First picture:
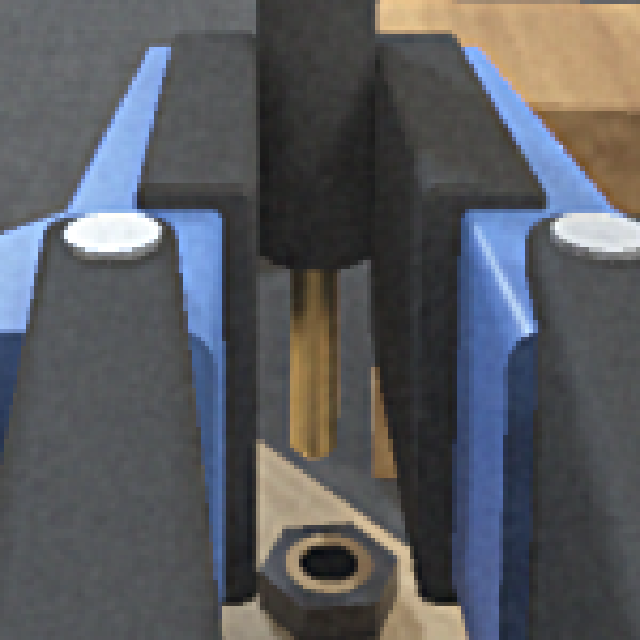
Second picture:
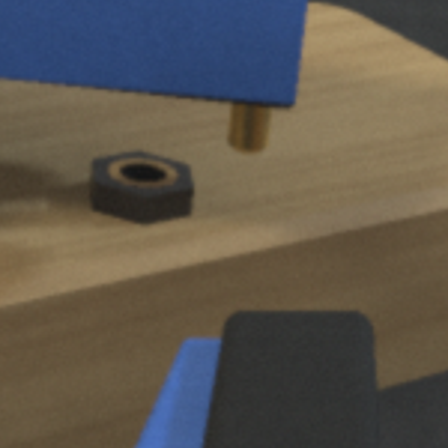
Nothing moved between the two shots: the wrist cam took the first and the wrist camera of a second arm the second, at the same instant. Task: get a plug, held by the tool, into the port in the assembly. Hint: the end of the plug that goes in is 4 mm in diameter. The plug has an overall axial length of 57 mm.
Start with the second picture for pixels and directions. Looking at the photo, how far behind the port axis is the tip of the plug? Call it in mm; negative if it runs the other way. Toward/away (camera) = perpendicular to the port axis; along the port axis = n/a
0.7
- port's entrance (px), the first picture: [329, 563]
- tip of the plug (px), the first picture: [314, 448]
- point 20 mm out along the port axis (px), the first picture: [329, 317]
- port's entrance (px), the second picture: [142, 173]
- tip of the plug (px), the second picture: [246, 148]
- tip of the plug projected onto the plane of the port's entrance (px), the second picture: [242, 181]
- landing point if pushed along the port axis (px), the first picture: [313, 487]
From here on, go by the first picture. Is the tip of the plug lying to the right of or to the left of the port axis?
left
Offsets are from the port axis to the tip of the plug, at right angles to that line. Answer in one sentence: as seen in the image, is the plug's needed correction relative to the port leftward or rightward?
Its needed correction is rightward.
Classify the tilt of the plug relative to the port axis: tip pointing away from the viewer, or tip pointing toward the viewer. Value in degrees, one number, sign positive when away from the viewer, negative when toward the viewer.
0
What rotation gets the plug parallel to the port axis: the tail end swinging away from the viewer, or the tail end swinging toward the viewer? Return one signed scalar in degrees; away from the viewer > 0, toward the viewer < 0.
0
